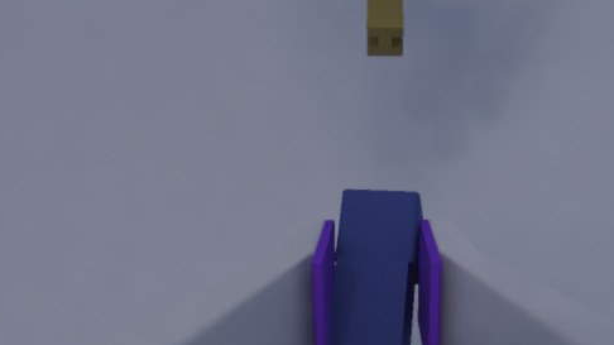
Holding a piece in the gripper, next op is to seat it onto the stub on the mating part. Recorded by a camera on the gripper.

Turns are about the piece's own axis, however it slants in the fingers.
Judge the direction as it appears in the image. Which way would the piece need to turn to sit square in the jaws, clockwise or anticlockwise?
clockwise
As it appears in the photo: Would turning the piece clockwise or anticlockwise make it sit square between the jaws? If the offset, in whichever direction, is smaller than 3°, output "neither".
clockwise
